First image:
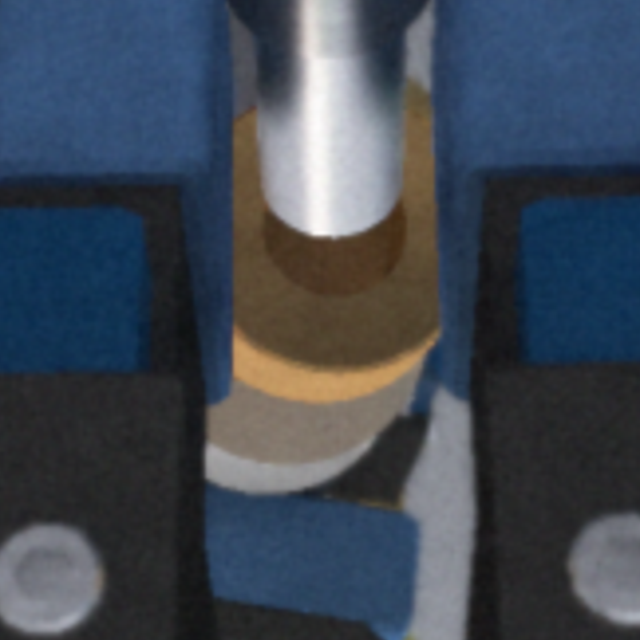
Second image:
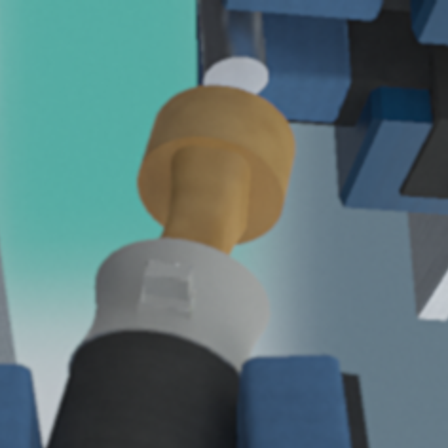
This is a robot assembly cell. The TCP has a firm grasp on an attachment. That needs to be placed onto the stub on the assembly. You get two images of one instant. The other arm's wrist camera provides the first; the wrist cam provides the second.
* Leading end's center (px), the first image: [335, 225]
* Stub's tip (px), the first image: [331, 174]
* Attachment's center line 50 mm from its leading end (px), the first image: [246, 391]
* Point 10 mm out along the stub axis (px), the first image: [333, 266]
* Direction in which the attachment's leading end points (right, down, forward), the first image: [0.13, -0.34, -0.93]
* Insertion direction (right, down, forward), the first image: [-0.01, -0.59, -0.81]
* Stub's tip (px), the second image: [236, 79]
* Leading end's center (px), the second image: [223, 140]
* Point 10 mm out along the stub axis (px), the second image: [242, 147]
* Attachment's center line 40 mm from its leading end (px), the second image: [151, 412]
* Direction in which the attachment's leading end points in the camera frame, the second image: [0.23, -0.82, 0.52]
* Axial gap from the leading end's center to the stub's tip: 9.0 mm
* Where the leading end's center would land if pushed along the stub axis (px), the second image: [218, 79]
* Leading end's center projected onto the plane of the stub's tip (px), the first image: [333, 141]

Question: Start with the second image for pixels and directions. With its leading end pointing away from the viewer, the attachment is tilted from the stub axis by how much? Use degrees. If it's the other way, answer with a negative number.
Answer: 12

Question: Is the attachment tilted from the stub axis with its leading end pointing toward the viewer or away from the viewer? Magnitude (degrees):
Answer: Away, 12°

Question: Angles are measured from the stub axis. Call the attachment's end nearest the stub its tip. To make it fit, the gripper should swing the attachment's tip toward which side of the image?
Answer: Left

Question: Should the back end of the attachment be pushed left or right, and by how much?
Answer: Right, 14°

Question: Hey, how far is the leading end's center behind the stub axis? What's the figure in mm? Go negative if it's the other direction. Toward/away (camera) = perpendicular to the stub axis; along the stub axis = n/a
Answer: -0.4

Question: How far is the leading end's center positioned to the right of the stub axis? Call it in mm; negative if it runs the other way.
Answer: -2.1

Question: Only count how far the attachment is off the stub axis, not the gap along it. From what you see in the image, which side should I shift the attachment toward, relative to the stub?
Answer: The right
